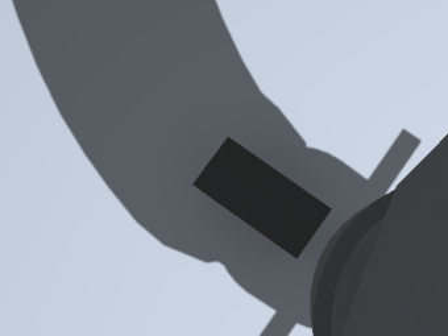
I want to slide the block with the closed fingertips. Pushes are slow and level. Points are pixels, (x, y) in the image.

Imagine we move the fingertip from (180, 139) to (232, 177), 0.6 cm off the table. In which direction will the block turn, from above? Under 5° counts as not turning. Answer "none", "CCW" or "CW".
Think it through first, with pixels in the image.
In the image, it goes mostly right.
The center of mass is at (264, 200).
The push's line passes through the center of mass.
Pushing right, through the center of mass, slides it with almost no turn.
Answer: none
